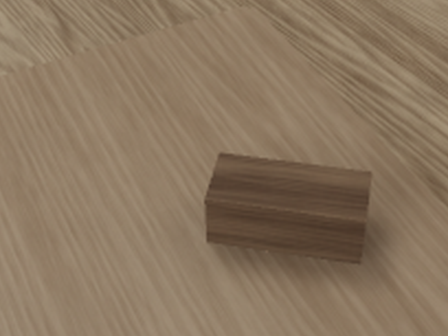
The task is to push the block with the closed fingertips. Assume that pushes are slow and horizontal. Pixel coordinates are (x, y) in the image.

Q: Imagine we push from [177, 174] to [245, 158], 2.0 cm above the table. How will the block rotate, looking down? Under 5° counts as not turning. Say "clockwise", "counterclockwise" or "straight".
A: clockwise

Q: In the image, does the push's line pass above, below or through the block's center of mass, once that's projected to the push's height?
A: Above it

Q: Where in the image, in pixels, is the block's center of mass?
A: [288, 207]

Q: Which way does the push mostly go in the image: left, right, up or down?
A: right
